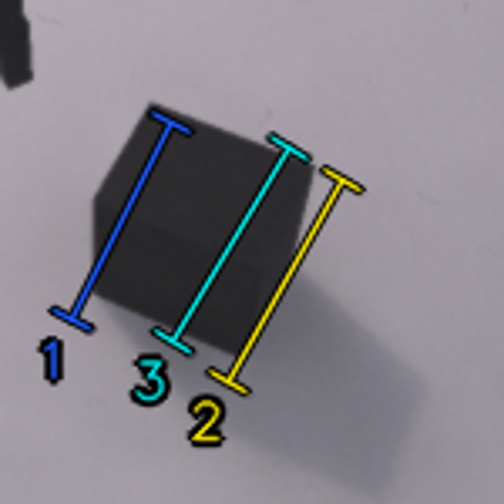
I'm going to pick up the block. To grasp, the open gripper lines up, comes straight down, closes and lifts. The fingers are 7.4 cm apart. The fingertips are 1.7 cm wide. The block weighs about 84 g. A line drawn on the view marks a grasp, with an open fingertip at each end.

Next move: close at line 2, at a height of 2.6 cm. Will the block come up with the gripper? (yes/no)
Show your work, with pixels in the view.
Open fingertips: (228, 382) and (342, 180)
Way in: clear.
The fingers overlap it by 2.6 cm from their tips.
Width at the pads: 3.6 cm
Once gripped, the pads press on it head-on.
Weight: about 84 g
Center of mass: (198, 233), 2.4 cm horizontally from the middle of where it's gripped
The pads can hold that.
Answer: yes
